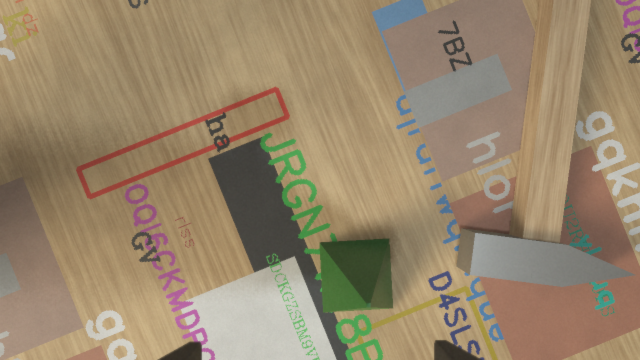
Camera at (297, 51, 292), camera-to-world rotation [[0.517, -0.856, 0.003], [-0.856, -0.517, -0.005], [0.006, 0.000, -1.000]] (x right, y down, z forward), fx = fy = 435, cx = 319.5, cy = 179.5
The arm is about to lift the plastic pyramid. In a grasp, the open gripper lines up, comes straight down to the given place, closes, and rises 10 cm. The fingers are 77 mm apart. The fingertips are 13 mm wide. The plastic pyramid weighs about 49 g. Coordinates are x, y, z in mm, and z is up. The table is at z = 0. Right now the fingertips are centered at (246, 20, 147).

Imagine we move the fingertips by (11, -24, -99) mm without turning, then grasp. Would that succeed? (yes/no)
yes
